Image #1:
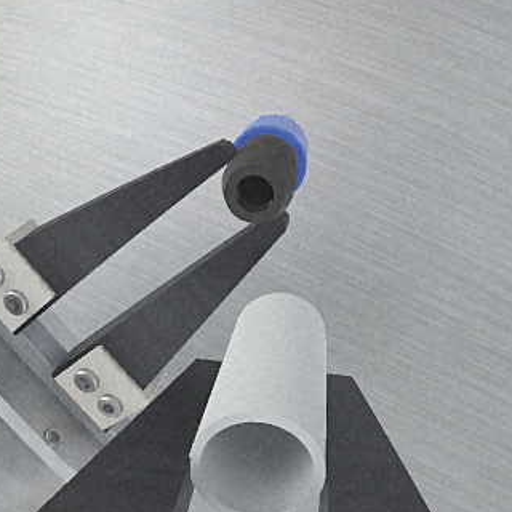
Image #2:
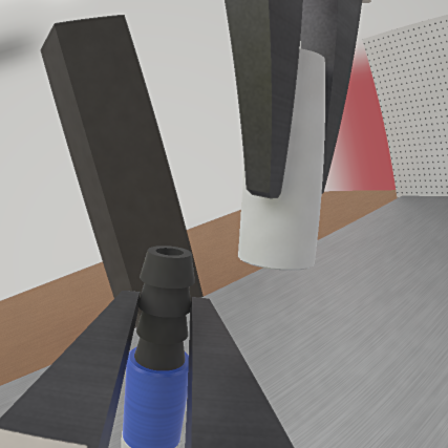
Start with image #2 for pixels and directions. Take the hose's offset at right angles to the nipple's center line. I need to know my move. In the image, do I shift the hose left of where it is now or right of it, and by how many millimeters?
Left of it, 23 mm
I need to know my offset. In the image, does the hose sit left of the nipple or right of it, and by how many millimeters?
Right of it, 23 mm
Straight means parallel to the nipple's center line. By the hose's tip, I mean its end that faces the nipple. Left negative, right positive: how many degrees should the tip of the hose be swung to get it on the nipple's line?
-3°
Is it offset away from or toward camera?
Toward
